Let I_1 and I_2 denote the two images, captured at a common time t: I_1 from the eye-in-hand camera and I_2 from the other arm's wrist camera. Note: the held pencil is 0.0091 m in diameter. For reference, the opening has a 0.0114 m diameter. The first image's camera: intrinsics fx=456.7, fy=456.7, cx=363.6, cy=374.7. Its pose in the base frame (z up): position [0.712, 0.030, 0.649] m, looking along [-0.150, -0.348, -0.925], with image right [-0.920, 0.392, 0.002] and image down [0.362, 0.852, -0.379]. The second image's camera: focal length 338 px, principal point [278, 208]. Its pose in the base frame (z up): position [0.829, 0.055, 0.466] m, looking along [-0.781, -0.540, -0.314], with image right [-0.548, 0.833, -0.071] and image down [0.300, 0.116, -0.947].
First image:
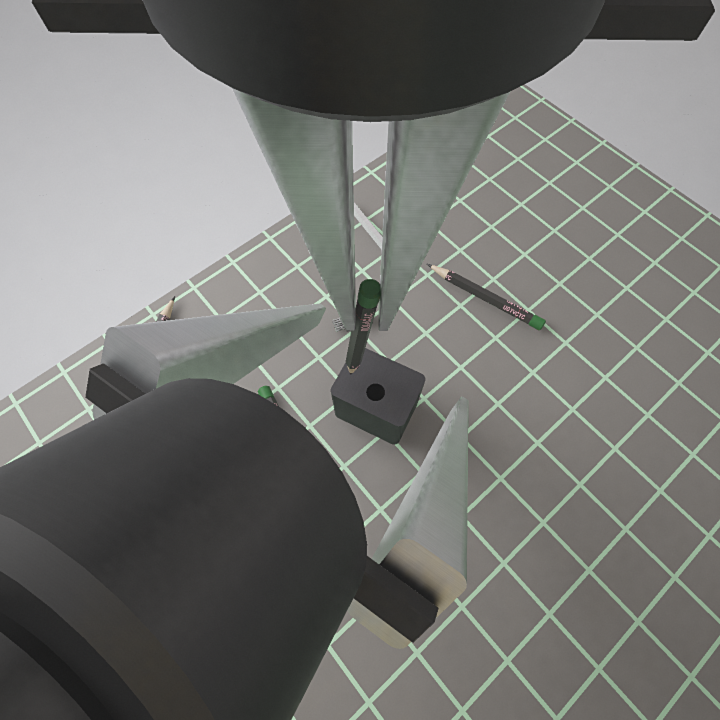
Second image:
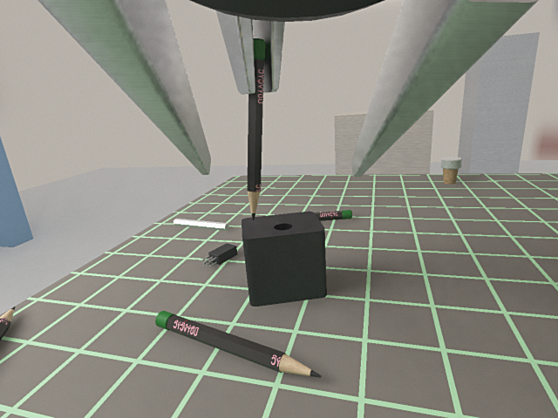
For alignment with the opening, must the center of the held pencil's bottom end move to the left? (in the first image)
No
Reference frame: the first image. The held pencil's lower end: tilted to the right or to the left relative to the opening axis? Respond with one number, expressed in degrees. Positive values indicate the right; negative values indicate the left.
-6.0
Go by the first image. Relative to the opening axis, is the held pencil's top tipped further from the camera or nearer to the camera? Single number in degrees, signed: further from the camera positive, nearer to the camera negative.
-2.5
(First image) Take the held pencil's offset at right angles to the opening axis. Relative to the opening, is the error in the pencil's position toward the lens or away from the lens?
Away from the lens
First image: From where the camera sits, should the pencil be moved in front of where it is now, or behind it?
in front
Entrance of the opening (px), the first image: [375, 392]
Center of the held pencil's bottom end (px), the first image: [350, 373]
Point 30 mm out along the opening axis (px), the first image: [377, 373]
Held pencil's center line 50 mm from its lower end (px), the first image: [358, 339]
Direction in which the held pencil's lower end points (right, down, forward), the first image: [-0.11, 0.34, 0.94]
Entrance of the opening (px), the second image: [283, 226]
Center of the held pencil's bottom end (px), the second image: [253, 220]
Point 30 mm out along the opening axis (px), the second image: [279, 179]
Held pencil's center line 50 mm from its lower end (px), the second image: [254, 136]
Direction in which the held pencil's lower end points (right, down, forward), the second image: [-0.04, 0.96, 0.29]
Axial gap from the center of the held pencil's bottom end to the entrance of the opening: 5.8 mm
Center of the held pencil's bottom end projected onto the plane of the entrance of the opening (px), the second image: [254, 228]
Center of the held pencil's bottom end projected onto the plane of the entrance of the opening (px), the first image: [350, 377]
